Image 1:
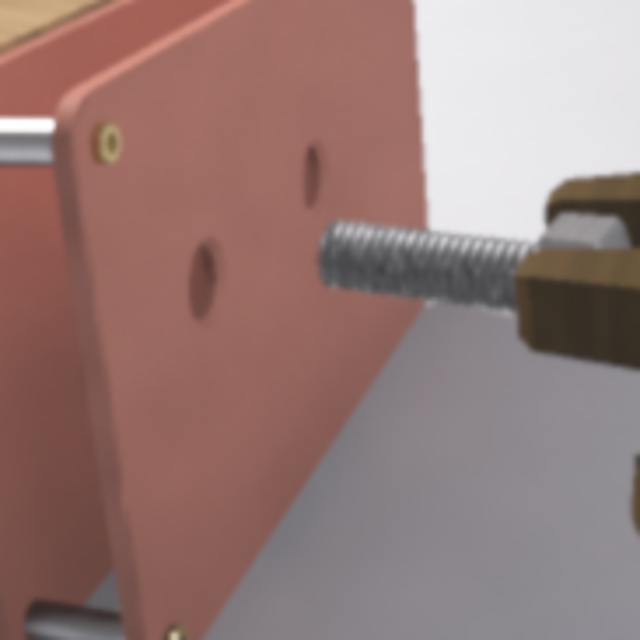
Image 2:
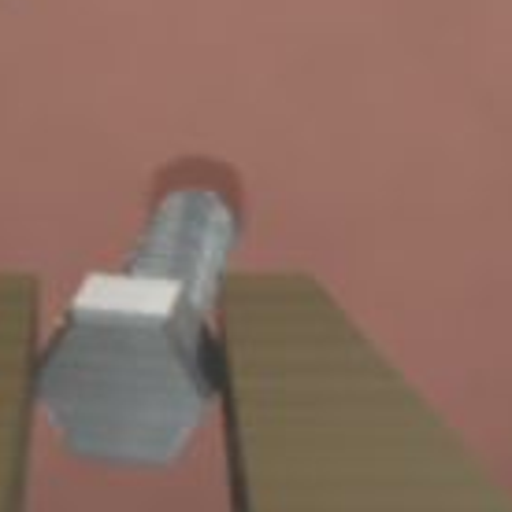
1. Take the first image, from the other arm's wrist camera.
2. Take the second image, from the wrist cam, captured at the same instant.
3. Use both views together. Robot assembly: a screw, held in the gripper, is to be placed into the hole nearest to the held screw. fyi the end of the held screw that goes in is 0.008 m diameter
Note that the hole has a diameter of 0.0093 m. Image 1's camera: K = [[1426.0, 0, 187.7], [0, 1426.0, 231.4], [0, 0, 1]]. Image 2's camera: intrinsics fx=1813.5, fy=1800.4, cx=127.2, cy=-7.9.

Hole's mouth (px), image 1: (208, 282)
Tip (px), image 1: (332, 253)
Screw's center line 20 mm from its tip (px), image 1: (498, 274)
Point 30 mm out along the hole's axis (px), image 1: (454, 296)
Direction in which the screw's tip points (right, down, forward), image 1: [-0.83, -0.10, 0.55]
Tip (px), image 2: (194, 225)
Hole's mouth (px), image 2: (195, 206)
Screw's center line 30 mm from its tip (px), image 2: (124, 375)
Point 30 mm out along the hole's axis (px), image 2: (194, 338)
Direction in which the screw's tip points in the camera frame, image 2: [0.21, -0.26, 0.94]
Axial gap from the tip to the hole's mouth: 16.1 mm
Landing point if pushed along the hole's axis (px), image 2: (195, 164)
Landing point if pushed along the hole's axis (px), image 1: (203, 248)
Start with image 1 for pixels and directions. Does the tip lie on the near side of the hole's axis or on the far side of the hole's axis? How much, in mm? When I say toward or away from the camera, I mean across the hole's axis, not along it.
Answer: Near side, 1.9 mm
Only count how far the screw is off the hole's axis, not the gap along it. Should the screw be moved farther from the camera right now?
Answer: Yes
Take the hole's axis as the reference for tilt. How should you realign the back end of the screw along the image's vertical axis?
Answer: Tilt it up
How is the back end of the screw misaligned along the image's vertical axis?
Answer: Tilted down
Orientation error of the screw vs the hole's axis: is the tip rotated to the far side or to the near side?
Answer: Far side
